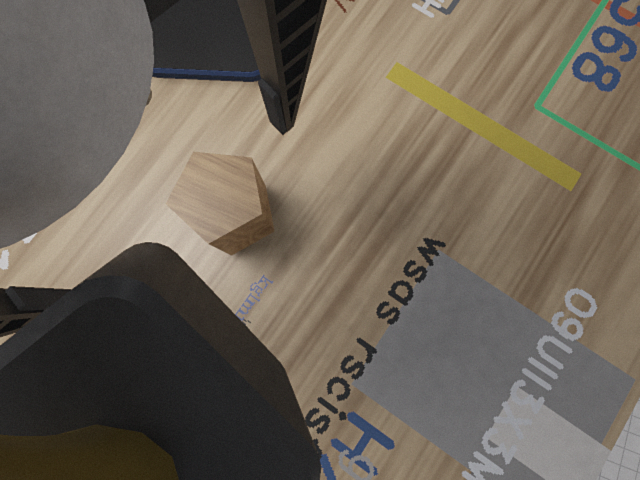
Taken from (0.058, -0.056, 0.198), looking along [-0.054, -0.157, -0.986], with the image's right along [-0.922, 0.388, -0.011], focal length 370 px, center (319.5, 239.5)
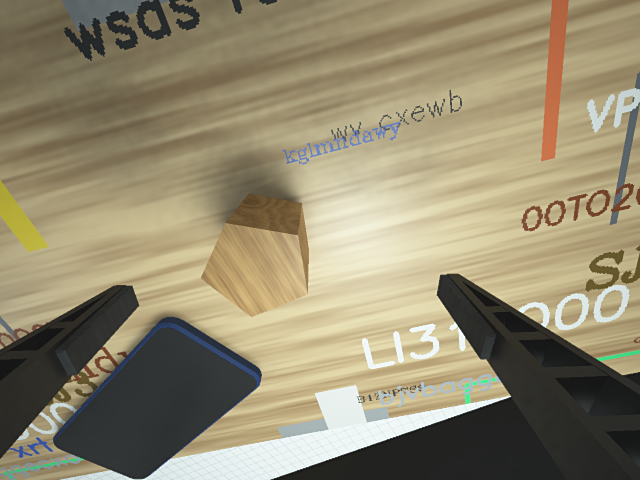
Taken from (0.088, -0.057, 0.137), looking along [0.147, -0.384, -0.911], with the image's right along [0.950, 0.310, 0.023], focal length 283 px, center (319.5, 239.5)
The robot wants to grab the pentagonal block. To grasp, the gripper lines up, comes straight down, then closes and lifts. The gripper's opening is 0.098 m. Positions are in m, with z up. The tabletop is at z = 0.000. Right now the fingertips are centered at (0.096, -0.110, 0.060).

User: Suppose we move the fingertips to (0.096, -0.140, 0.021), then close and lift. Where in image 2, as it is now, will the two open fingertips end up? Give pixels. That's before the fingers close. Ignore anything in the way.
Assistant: (178, 299) and (378, 292)

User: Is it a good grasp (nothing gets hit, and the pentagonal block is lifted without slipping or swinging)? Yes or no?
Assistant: No
